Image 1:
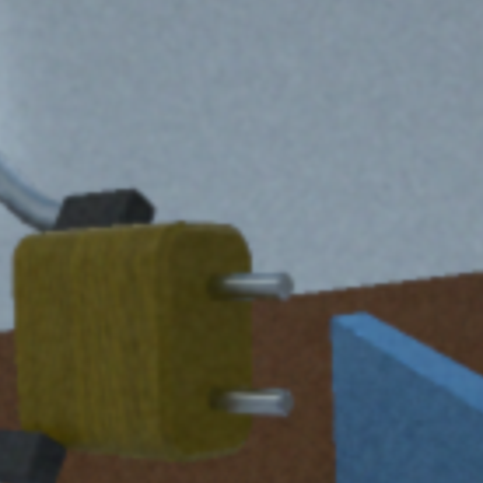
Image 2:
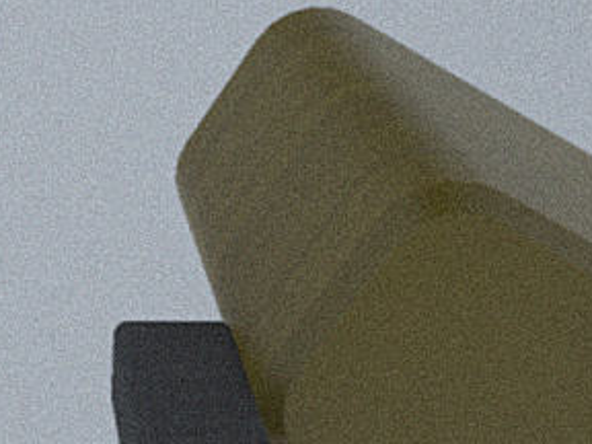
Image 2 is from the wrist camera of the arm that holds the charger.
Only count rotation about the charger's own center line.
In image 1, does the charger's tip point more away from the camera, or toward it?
Toward
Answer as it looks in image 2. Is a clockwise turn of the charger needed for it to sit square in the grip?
No
